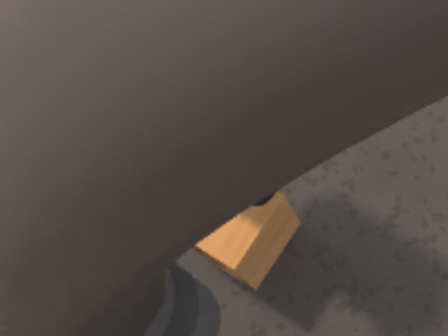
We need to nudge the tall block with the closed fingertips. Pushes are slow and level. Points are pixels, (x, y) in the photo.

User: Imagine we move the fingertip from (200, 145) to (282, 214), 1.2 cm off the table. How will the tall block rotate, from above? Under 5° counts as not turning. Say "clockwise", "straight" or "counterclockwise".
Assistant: clockwise
